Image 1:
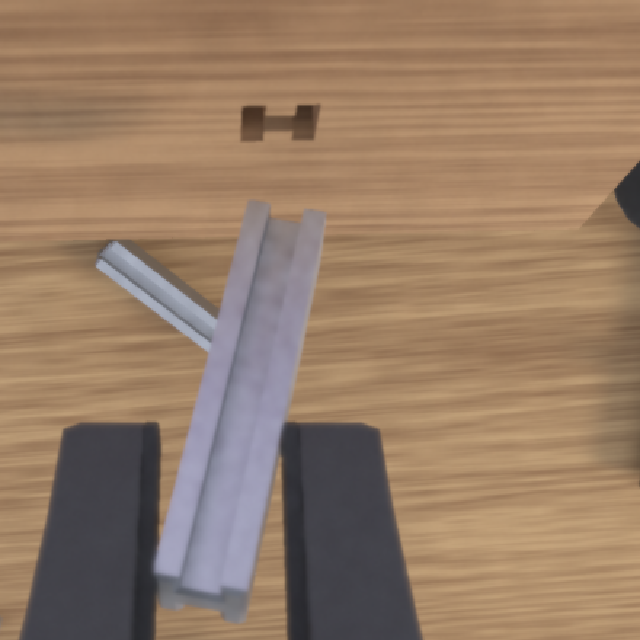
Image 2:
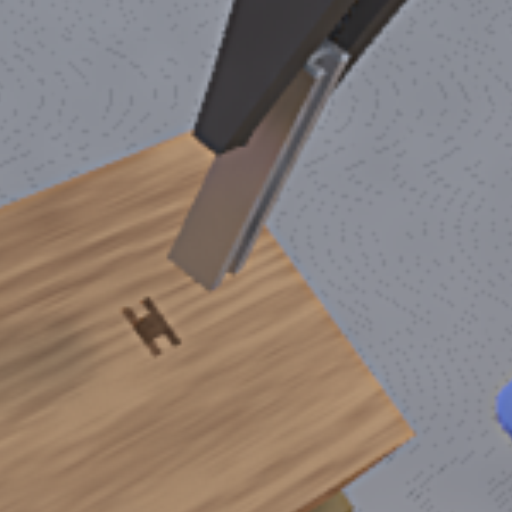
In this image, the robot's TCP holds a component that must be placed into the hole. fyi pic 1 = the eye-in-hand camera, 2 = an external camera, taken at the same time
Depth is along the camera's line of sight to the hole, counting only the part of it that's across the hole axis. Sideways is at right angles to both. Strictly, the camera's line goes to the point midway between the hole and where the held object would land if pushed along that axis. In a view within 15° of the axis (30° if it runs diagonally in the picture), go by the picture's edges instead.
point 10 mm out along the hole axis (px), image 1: x=283, y=220
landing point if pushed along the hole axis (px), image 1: x=281, y=115
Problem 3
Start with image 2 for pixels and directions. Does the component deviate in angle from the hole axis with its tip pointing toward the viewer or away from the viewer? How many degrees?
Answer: away, 12 degrees
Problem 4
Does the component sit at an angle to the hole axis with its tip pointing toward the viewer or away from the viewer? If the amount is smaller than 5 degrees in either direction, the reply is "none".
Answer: away
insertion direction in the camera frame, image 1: [-0.02, -0.98, 0.20]
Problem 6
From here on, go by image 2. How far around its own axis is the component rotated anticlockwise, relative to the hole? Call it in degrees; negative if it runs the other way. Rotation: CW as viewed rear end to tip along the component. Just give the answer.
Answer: 2
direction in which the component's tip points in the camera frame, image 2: [-0.32, 0.62, 0.72]
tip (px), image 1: x=286, y=227
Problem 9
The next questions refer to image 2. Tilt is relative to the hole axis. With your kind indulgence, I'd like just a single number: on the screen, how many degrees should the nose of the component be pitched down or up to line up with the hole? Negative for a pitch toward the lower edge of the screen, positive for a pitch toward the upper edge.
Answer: +18°
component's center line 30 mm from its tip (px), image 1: x=219, y=517
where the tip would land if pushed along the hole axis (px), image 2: x=144, y=315
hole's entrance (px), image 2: x=151, y=326
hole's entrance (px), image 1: x=279, y=123
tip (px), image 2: x=203, y=266
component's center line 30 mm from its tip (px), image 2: x=289, y=91
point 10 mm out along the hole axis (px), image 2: x=203, y=283
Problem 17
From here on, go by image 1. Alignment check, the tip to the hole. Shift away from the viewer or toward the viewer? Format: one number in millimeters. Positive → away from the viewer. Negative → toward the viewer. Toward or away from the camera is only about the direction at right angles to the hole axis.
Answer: 1.7
